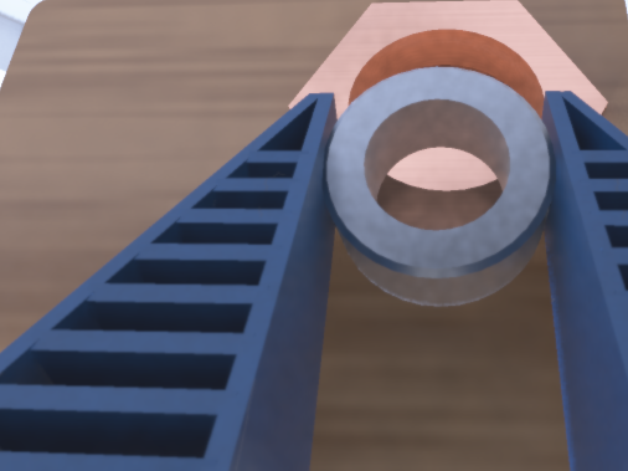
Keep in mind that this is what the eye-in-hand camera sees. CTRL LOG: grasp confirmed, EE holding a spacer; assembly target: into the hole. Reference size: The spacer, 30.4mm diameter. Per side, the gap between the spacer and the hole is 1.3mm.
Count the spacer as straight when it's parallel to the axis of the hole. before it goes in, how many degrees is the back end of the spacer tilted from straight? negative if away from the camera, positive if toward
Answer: +4°

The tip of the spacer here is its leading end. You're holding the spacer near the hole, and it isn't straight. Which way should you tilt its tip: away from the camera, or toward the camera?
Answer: toward

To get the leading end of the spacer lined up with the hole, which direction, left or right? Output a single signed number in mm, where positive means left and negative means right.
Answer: -0.7

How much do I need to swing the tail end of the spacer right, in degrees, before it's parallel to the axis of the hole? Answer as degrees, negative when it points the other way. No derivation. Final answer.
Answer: +2

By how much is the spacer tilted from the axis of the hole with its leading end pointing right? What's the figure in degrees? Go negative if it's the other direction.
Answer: +2

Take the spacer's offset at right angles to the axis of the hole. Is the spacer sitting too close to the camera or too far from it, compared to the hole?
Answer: Too close

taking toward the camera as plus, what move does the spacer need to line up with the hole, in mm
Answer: -21.2 mm
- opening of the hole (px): x=445, y=104
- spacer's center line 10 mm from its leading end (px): x=437, y=175
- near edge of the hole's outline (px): x=444, y=190
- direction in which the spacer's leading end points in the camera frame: [0.11, 0.44, 0.89]
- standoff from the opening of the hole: 4.7 mm
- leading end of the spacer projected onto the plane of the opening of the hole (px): x=439, y=218
